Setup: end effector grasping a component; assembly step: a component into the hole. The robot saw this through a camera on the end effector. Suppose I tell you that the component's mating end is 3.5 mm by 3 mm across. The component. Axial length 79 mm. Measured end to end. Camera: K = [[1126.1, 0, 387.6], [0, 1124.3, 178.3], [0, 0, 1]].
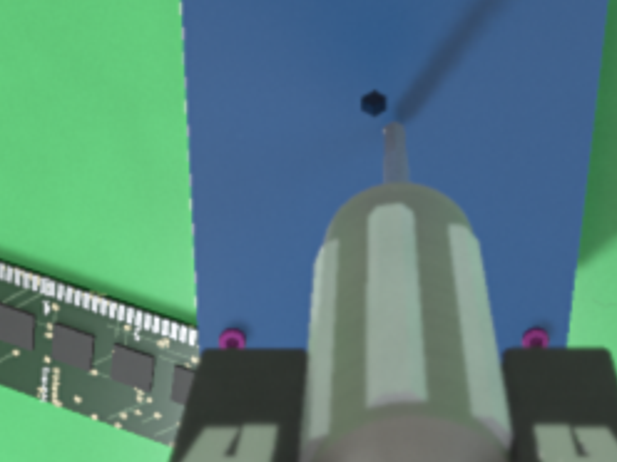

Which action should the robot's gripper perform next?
Tilt the component's tail end 2° right, pivoting on its tip. Roll it 2° clockwise, as seen from its tail end. Move the component 0.0024 m left and 0.0040 m to the near side. Then guide it straight in.
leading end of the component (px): (394, 131)
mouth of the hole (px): (374, 103)
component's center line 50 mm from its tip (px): (403, 327)
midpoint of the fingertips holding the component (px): (405, 376)
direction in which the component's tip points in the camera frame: [-0.01, -0.45, 0.89]
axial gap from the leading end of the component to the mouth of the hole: 0.0018 m
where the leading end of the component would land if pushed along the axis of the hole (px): (393, 126)
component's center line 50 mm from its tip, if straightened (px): (420, 317)
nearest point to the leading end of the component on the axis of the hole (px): (374, 108)
